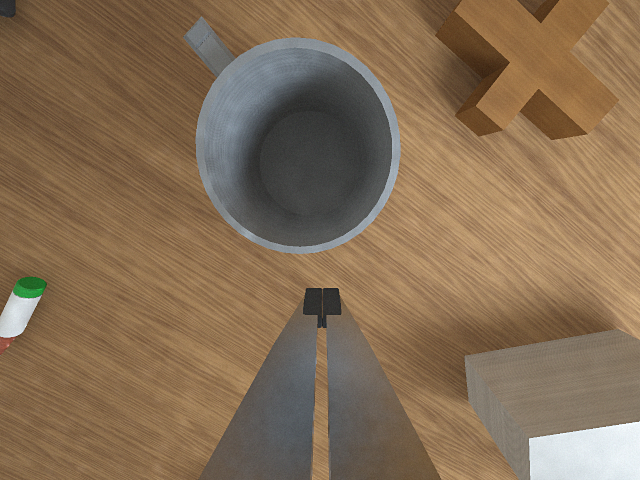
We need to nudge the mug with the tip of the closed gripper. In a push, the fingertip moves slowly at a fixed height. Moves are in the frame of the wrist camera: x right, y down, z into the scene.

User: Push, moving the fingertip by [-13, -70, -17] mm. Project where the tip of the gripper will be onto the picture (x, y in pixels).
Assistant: [301, 182]

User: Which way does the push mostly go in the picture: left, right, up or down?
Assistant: up

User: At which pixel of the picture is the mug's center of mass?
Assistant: [300, 155]

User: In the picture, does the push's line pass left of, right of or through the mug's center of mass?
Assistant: Through it

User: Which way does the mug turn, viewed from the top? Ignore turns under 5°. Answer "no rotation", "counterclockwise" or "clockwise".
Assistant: no rotation

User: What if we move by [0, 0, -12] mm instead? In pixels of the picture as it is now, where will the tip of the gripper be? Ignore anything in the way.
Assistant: [322, 296]

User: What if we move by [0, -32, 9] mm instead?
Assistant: [322, 245]

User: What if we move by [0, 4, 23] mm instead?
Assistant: [322, 292]

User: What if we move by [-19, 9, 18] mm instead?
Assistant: [296, 300]

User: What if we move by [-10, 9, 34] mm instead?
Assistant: [310, 295]

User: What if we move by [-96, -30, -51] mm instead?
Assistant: [121, 251]

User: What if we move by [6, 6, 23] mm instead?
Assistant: [329, 294]
